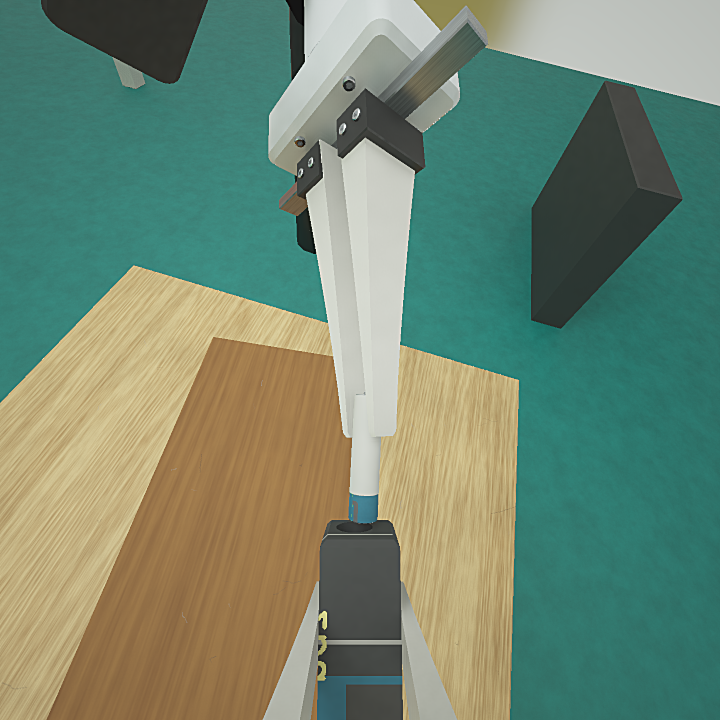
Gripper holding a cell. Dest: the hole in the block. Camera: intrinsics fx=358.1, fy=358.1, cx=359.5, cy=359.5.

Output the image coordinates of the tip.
[362, 519]
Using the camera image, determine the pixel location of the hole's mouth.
[354, 526]
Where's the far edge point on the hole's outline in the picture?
[354, 521]
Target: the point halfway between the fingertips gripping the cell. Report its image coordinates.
[369, 436]
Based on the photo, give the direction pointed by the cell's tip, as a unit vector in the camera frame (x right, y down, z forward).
[-0.05, 0.99, -0.11]
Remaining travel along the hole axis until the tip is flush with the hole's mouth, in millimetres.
2.6 mm
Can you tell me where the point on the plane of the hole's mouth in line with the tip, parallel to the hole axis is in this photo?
[362, 527]
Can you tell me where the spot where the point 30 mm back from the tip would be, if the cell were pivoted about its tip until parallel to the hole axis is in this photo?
[362, 433]
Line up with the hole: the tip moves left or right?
left
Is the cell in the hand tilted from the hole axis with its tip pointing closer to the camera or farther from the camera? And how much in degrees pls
farther, 3°
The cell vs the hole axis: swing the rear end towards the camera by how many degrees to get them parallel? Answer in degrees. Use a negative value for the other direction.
-3
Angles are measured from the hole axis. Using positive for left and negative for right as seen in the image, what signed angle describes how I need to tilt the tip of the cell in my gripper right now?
-3°
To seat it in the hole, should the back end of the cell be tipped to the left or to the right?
left
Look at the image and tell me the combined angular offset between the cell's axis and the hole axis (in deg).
4°
